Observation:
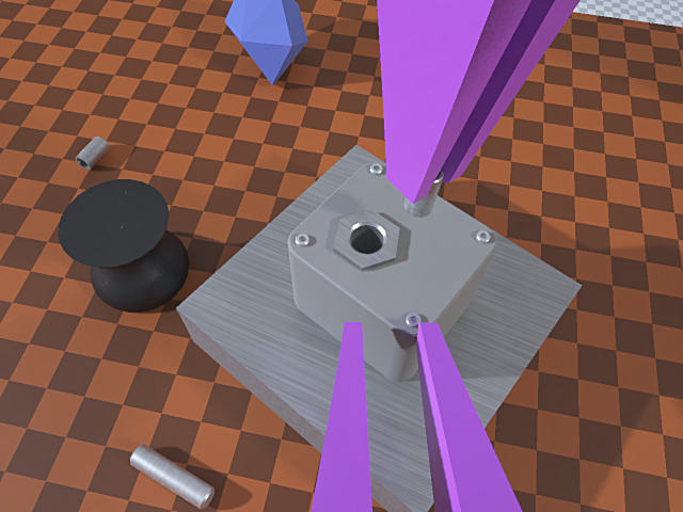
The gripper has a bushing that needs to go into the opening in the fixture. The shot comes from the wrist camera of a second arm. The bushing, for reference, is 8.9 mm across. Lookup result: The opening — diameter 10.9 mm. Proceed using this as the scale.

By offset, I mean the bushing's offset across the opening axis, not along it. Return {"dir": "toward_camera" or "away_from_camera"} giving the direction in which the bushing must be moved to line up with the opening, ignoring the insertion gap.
{"dir": "toward_camera"}
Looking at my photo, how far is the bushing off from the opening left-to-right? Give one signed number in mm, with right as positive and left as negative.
+14.1 mm
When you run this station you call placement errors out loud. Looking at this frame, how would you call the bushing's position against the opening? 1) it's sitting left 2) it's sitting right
2
